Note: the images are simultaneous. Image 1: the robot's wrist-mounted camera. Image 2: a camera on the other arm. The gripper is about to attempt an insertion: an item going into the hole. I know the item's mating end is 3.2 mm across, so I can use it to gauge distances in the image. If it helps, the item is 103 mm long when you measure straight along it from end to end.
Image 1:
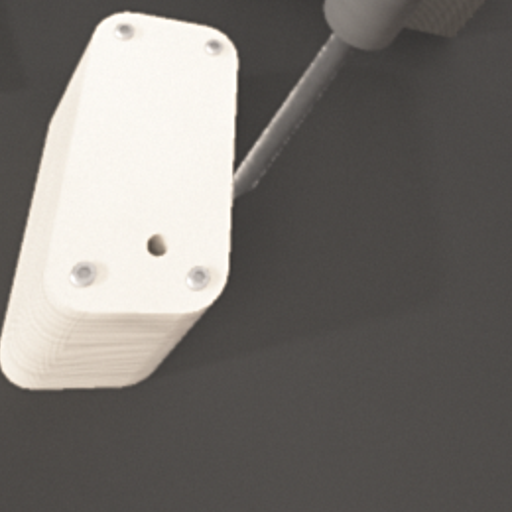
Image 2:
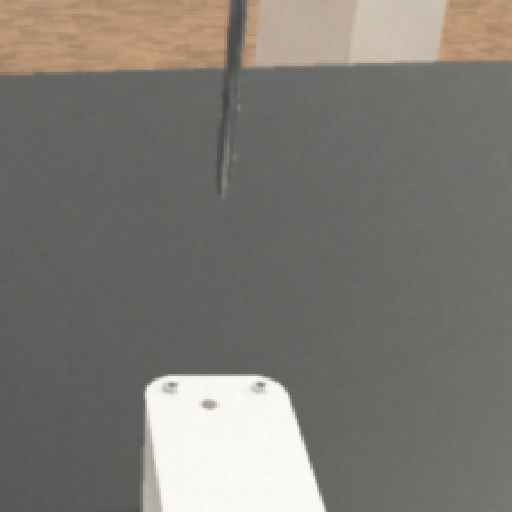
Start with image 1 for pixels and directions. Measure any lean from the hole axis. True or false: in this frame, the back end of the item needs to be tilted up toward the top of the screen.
False
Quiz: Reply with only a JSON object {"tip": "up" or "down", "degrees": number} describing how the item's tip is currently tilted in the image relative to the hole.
{"tip": "down", "degrees": 1.9}
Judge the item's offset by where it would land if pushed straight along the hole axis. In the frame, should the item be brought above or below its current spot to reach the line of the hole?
Above
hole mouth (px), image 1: (158, 244)
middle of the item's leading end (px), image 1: (231, 198)
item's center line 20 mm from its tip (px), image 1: (288, 118)
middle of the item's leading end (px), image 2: (221, 199)
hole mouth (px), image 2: (209, 404)
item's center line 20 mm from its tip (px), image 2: (230, 94)
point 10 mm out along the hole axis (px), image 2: (212, 362)
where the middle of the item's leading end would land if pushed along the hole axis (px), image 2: (209, 375)
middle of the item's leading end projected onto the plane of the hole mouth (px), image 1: (142, 313)
